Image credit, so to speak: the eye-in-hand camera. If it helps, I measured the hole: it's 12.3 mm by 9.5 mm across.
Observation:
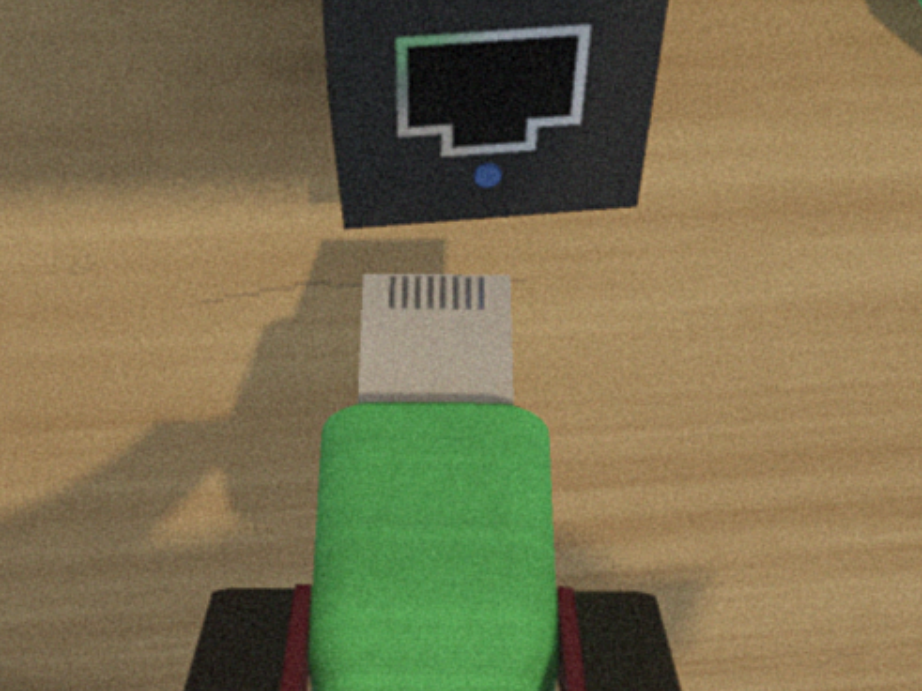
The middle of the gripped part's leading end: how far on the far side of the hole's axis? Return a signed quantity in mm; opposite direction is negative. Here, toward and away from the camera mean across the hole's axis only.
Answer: 18
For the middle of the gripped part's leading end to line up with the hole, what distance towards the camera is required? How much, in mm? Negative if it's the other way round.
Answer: 18
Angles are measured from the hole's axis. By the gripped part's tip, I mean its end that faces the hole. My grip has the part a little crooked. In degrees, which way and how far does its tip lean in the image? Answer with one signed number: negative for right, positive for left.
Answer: -7°
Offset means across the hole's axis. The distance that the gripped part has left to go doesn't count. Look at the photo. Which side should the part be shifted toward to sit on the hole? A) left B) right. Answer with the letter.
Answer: B
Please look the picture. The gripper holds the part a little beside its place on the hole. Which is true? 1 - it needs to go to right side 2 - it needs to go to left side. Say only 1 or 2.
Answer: 1
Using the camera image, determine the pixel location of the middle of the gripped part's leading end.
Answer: [436, 301]
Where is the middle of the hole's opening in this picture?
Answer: [491, 81]
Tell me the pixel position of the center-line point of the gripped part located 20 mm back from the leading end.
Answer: [434, 501]
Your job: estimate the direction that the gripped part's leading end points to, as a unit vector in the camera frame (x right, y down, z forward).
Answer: [0.01, -0.84, 0.55]
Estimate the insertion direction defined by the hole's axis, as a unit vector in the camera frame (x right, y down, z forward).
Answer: [-0.12, -0.83, 0.55]
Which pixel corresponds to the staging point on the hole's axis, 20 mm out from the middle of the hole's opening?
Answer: [533, 282]
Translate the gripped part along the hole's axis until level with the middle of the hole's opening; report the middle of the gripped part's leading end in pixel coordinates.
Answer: [431, 270]
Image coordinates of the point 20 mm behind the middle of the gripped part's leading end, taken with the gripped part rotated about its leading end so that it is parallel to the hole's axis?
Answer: [468, 498]
